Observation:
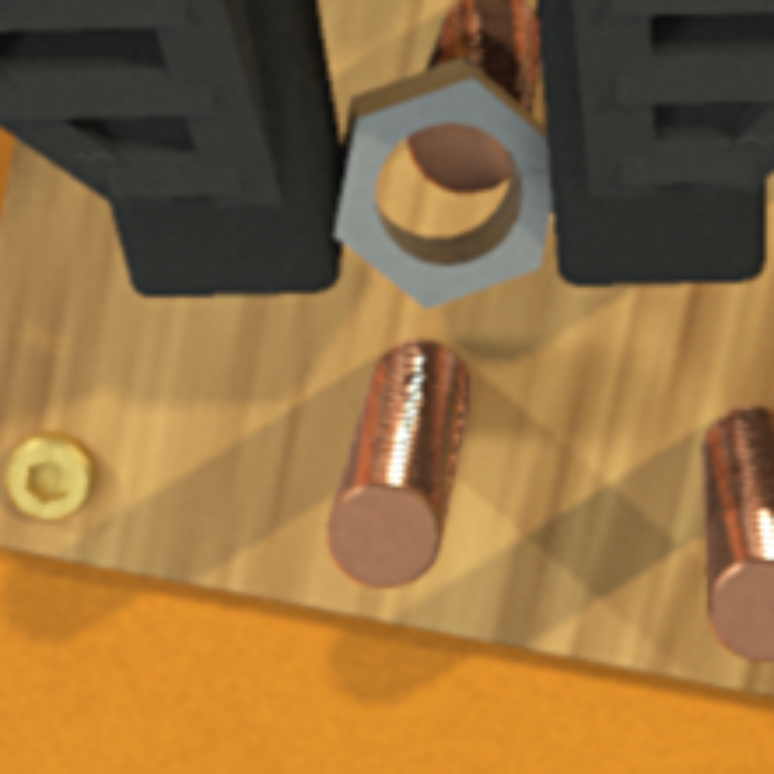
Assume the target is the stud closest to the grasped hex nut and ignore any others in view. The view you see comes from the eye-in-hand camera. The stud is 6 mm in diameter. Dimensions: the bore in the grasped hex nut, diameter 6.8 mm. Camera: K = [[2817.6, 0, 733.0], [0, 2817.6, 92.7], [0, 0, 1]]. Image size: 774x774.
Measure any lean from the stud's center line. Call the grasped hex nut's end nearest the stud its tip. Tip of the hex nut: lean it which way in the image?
Right
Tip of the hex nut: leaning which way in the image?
Left
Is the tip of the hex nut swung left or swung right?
It's swung left.
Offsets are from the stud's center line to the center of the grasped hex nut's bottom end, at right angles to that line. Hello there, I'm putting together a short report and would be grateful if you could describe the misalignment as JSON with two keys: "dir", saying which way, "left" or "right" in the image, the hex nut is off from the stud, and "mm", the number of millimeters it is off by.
{"dir": "left", "mm": 0.8}
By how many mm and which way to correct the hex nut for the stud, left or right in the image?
0.8 mm right
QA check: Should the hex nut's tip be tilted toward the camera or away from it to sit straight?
The tip should be tilted 4° toward the camera.
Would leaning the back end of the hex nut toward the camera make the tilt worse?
Yes
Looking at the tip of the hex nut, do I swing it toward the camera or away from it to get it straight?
Toward
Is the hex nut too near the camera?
No
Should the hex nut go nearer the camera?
Yes
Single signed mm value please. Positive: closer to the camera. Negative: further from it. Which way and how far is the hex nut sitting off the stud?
-0.7
